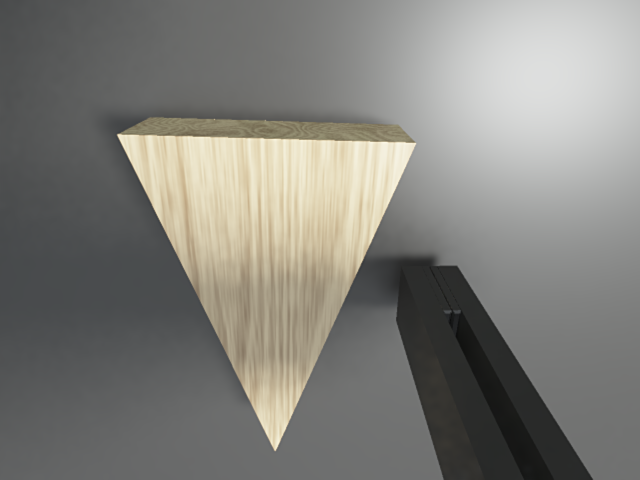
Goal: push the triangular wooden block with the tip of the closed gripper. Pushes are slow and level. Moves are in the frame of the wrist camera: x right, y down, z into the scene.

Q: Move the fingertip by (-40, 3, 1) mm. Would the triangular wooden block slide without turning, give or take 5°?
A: No

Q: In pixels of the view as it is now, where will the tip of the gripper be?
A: (283, 305)

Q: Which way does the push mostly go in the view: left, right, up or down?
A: left

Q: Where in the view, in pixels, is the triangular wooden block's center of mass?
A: (274, 252)

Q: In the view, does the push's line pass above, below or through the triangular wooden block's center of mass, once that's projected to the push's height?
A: Below it
